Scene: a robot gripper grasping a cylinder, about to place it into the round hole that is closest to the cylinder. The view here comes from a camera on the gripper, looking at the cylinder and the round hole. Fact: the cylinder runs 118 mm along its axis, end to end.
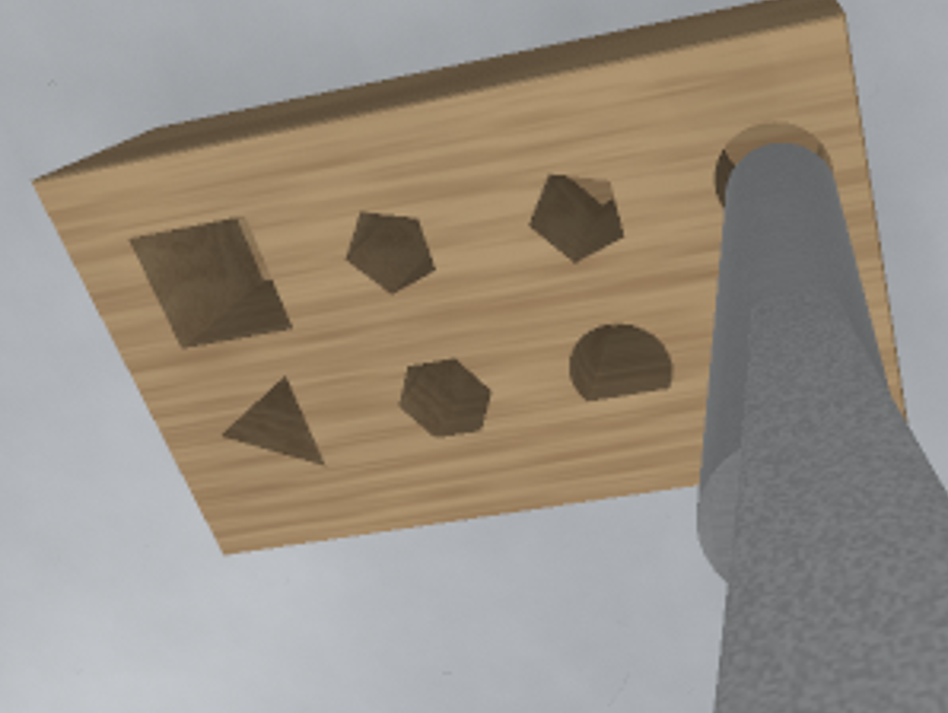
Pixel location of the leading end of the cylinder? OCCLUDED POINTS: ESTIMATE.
(781, 193)
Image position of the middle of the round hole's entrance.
(774, 180)
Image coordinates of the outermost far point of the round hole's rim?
(778, 235)
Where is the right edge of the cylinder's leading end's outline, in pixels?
(827, 190)
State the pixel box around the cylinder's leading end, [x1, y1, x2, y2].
[734, 148, 827, 236]
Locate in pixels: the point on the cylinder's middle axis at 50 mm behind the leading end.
(788, 282)
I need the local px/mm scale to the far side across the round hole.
3.8
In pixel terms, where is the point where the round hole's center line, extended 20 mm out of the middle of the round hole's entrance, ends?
(775, 207)
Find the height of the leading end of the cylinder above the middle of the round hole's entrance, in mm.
11.5 mm
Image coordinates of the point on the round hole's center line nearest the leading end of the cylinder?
(775, 195)
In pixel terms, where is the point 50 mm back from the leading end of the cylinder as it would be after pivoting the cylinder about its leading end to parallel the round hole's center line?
(788, 282)
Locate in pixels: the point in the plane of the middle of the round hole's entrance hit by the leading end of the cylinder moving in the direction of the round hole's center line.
(779, 178)
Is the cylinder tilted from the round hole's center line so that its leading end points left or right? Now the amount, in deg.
0 degrees
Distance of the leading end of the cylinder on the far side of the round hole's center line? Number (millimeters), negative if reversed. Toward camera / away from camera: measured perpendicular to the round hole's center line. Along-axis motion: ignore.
-0.4
